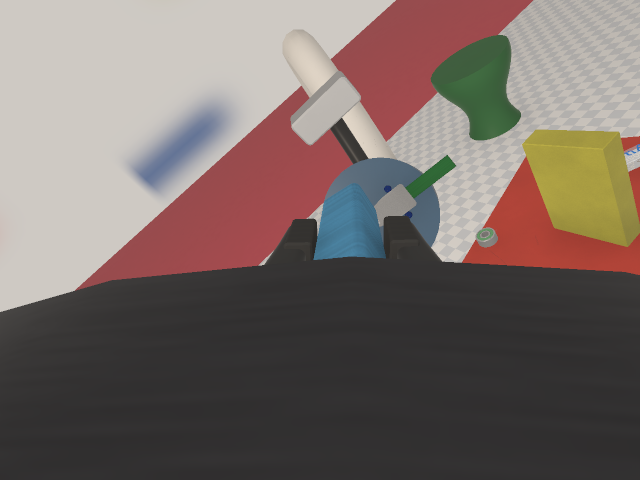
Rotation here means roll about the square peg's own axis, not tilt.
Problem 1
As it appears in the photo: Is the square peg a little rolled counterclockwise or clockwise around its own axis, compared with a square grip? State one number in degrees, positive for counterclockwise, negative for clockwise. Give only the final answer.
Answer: 31

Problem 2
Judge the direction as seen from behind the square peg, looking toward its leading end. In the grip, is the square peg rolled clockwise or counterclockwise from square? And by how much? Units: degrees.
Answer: counterclockwise, 31°

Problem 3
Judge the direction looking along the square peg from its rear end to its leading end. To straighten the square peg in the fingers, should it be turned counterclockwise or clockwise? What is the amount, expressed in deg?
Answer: clockwise, 31°
